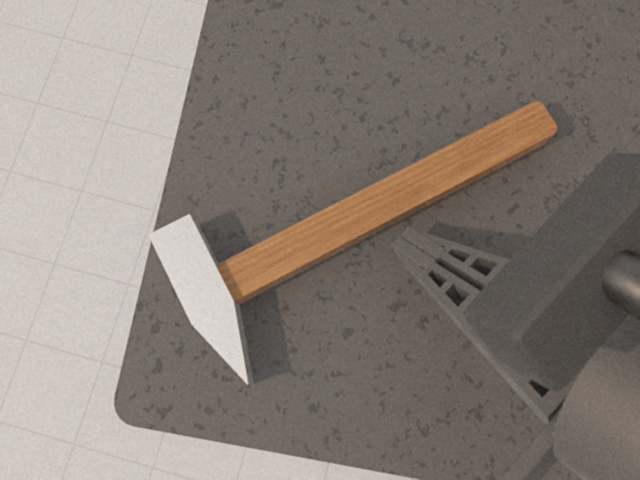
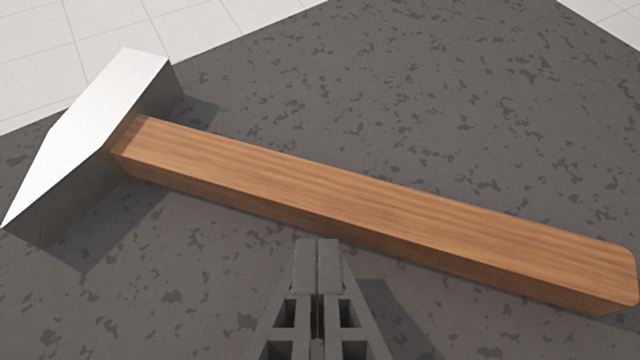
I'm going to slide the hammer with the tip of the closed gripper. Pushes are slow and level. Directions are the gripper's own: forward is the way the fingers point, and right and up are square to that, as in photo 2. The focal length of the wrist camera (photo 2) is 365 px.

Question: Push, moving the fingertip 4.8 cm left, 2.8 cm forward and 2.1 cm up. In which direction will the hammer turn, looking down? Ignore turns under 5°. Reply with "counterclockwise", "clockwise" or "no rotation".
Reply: counterclockwise

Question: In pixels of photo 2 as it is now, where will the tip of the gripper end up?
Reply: (186, 167)
